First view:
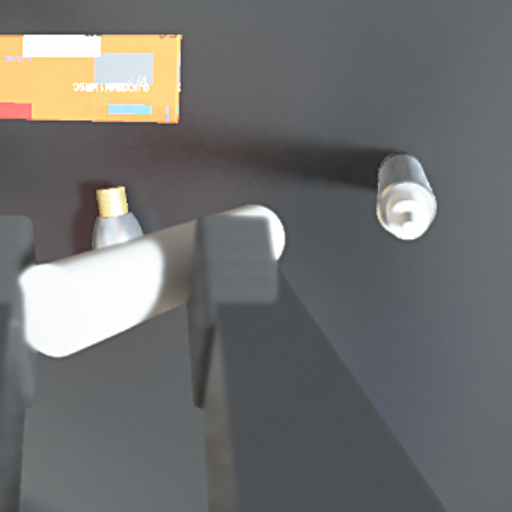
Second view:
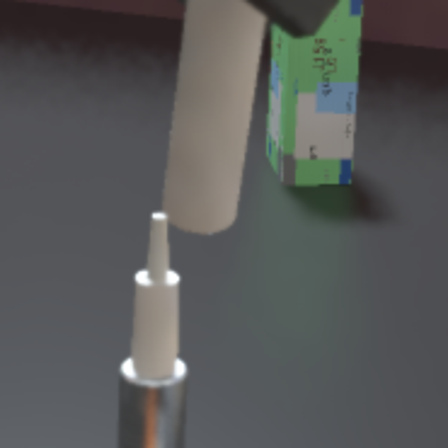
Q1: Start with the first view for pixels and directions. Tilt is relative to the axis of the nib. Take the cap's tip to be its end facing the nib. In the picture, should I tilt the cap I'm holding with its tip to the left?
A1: Yes

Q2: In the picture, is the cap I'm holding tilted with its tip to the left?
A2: No

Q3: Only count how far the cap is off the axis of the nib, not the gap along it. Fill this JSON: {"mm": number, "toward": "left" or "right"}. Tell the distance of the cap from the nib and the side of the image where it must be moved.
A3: {"mm": 25.9, "toward": "right"}
